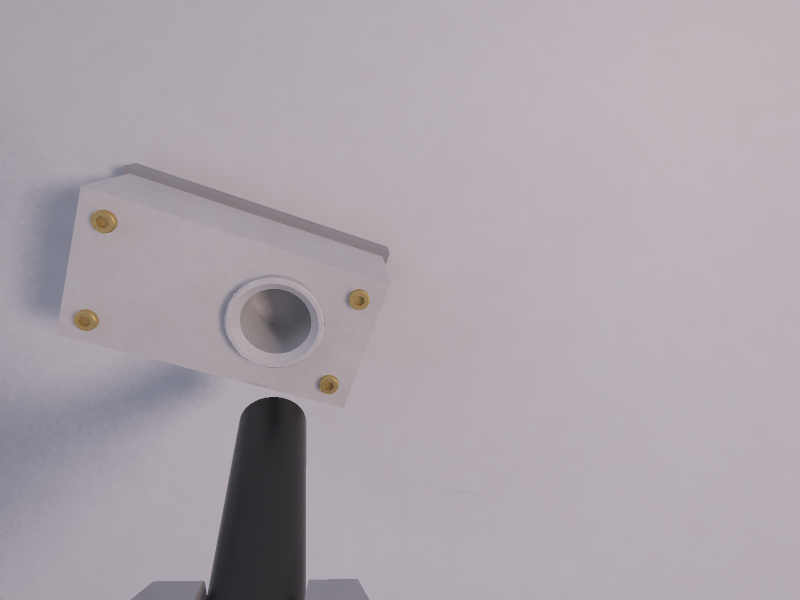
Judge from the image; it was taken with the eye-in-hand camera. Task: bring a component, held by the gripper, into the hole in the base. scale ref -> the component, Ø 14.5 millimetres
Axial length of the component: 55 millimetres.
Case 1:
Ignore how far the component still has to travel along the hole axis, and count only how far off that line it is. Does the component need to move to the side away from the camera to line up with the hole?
No
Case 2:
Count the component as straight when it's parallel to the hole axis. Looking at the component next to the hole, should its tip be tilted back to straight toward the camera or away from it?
Its tip should be tilted back away from the camera.
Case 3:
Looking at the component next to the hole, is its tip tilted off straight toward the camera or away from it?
Its tip is tilted off toward the camera.
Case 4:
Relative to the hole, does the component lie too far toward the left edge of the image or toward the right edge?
It lies too far toward the right edge.
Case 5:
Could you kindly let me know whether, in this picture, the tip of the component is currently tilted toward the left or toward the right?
The tip is tilted toward the left.
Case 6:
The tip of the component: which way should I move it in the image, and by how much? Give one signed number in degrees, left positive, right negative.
-5.4°
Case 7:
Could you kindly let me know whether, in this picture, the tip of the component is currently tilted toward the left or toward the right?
The tip is tilted toward the left.
